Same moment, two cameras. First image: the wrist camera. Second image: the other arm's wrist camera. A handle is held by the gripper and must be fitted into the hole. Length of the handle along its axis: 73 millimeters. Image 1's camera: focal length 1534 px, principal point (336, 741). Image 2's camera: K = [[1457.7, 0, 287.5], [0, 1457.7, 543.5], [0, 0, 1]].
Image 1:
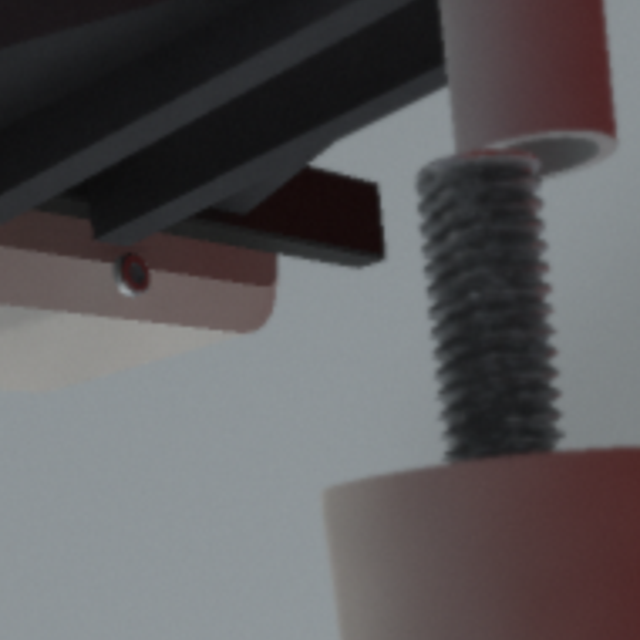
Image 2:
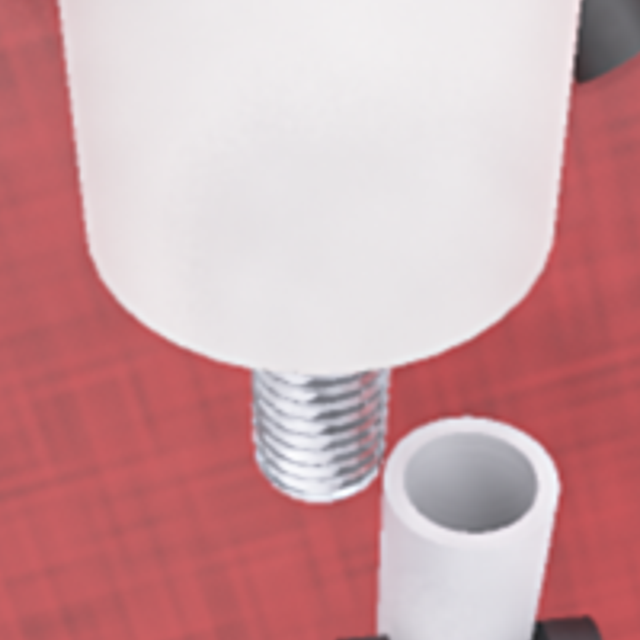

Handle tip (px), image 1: (477, 167)
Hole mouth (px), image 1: (536, 158)
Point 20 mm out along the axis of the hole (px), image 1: (560, 400)
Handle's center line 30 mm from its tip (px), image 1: (513, 556)
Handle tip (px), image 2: (319, 454)
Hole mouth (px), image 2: (470, 481)
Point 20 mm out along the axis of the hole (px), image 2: (493, 283)
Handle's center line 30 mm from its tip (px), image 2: (319, 121)
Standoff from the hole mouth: 3.0 mm
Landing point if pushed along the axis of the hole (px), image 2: (320, 480)
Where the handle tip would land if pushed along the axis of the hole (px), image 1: (473, 128)
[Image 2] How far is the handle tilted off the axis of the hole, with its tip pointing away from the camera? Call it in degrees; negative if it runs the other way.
1
